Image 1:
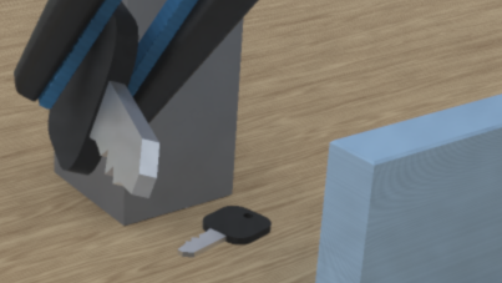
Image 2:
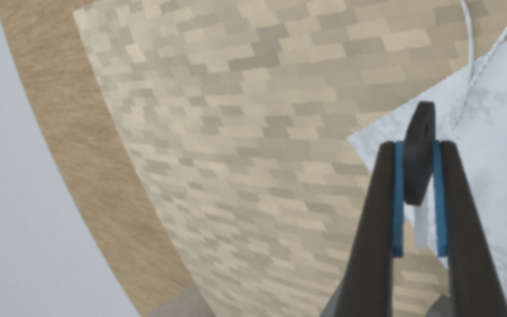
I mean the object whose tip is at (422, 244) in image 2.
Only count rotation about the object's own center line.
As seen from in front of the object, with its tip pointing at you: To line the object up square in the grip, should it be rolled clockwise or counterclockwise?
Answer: clockwise
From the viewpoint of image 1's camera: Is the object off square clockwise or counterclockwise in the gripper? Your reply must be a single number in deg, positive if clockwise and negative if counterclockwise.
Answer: -13.5
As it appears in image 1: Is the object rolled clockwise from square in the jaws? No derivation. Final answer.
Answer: no
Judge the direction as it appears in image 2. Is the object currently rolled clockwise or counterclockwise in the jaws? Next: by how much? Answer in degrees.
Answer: 13.5 deg clockwise
